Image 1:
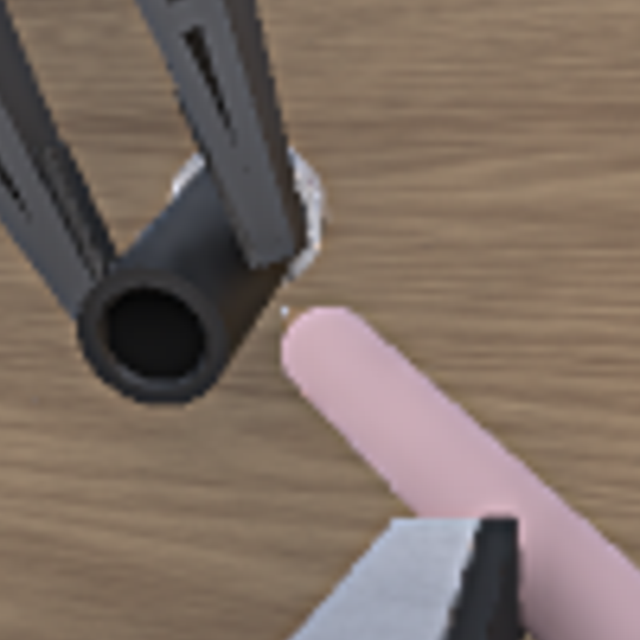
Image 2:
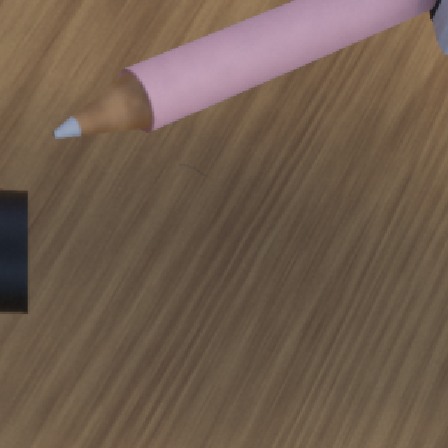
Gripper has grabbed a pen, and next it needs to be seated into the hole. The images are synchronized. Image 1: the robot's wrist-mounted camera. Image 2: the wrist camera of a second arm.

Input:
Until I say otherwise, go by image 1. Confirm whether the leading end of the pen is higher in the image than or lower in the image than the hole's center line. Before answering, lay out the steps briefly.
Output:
Leading end at [285, 309], hole at [152, 338]
Gap along the axis ≈ 3.2 mm
Pushed straight in, it lands at [292, 298]
Its miss has a component of 41.0 px up in the image
Scale that way ≈ 9.8 px/mm
Offset = 41.0 / 9.8 = 4.2 mm
Final answer: higher

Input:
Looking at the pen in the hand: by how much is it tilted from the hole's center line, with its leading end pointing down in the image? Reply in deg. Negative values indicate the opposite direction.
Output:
+1

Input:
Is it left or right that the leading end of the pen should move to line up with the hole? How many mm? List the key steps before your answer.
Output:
Leading end at [285, 309], hole at [152, 338]
Gap along the axis ≈ 3.2 mm
Pushed straight in, it lands at [292, 298]
Its miss has a component of 146.0 px right
Scale that way ≈ 10.29 px/mm
Offset = 146.0 / 10.29 = 14.2 mm
Final answer: left, 14.2 mm

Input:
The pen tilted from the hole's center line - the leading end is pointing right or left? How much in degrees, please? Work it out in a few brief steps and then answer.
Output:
Leading end at [285, 309]
50 mm back along its center line: [495, 515]
If it were straight, that would be at [126, 566]
The difference has a component of 349.7 px right
At about 13.94 px/mm, that's 349.7 / 13.94 = 25.1 mm
Its back end leans asin(25.1 / 50) = 30° that way, so its leading end points left
Final answer: left, 30°

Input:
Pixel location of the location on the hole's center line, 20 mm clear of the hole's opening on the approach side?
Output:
[87, 423]

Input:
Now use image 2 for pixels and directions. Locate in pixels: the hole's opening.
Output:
[28, 252]

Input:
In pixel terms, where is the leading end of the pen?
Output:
[54, 135]

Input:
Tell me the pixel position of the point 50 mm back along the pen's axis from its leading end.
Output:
[361, 7]

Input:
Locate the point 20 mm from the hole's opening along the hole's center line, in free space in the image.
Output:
[190, 258]

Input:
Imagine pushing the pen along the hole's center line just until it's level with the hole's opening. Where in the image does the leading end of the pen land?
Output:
[28, 133]

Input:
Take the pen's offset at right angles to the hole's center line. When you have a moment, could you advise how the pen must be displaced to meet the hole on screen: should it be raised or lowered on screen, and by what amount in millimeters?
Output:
Lowered, 14.1 mm

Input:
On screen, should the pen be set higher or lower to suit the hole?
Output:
lower
